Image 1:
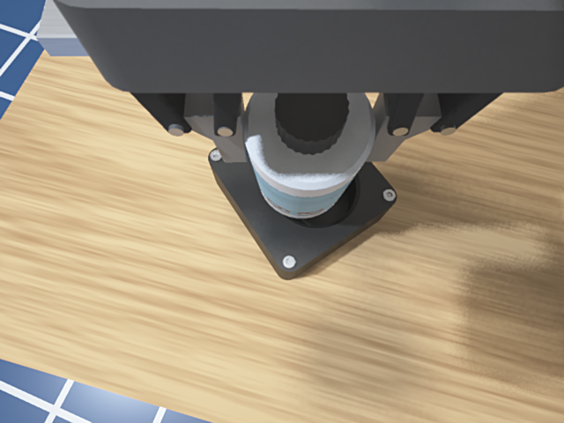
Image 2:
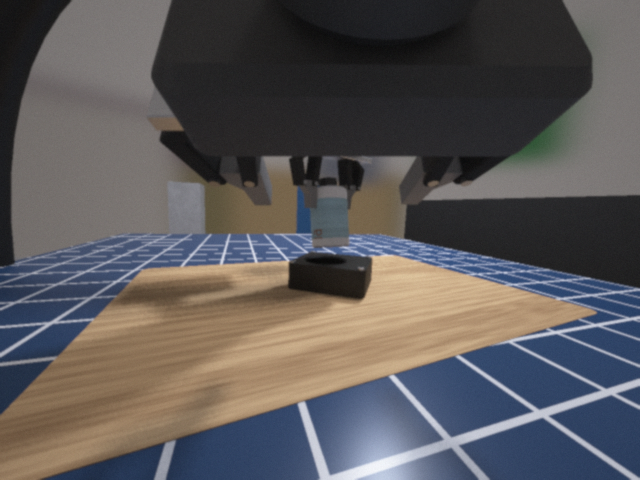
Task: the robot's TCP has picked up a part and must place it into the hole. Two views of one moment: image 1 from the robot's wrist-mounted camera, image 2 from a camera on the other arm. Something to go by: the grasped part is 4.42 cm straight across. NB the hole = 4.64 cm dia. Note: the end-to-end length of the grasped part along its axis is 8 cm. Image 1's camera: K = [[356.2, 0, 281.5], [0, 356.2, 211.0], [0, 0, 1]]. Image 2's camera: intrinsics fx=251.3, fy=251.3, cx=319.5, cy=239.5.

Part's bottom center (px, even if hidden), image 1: (301, 176)
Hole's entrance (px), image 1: (315, 184)
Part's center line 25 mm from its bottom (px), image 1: (303, 162)
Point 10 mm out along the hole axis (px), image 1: (317, 177)
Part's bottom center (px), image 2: (330, 247)
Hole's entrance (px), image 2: (325, 259)
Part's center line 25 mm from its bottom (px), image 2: (329, 226)
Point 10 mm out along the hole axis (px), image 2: (325, 251)
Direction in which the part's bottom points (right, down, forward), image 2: [0.05, 1.00, -0.04]
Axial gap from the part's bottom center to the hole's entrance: 13.8 mm
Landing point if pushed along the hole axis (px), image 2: (330, 258)
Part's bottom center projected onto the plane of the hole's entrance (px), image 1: (299, 187)

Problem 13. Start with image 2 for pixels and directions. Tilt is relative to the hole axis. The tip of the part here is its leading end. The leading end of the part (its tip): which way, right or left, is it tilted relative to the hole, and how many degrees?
Right, 5°

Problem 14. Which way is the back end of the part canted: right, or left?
It's canted left.

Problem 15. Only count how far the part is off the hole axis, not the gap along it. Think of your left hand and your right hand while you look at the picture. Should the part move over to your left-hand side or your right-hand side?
It should move over to the left-hand side.

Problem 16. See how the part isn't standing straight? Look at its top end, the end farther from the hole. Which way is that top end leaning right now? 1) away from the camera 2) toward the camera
1

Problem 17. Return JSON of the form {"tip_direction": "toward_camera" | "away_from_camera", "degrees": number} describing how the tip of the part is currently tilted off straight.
{"tip_direction": "toward_camera", "degrees": 9}

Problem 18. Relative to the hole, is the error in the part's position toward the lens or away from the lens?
Away from the lens

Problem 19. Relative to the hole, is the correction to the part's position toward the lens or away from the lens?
Toward the lens

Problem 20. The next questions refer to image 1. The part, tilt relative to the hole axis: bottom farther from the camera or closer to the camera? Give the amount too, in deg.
11° farther

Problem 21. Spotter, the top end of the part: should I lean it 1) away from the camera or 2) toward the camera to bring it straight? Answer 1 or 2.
1
